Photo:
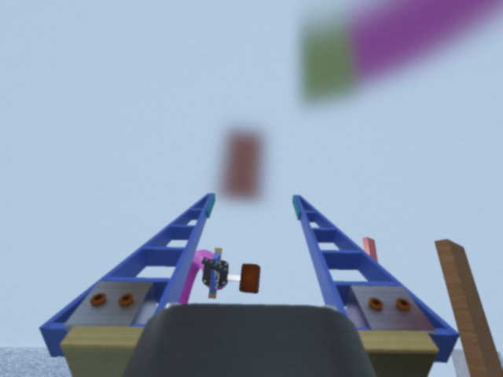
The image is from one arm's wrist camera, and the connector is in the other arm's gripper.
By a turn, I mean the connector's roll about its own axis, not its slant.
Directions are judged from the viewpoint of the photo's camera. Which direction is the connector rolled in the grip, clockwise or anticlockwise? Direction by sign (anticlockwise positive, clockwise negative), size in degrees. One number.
-19
